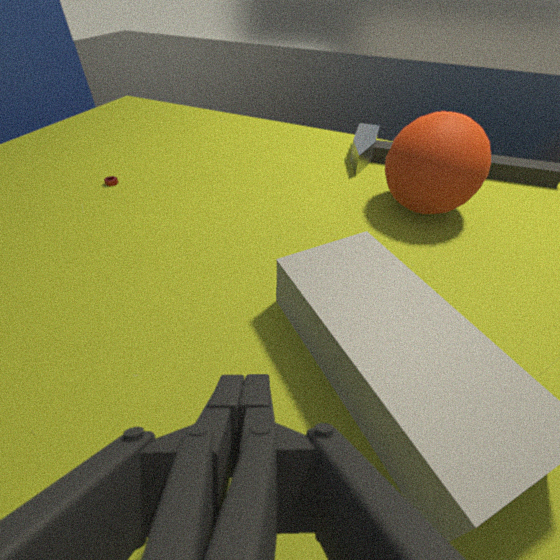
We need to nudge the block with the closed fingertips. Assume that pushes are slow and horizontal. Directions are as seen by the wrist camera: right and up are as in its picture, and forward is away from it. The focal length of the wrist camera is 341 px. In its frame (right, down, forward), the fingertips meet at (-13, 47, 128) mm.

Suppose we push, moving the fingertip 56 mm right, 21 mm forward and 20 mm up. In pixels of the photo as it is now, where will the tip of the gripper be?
(378, 341)

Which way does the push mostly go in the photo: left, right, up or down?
right

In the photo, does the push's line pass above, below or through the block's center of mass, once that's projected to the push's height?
Through it

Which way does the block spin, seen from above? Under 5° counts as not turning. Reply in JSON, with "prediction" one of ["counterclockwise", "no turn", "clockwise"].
{"prediction": "no turn"}

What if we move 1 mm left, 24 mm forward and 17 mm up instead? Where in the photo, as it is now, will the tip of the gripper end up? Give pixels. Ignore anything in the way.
(248, 347)

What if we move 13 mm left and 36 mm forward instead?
(225, 377)
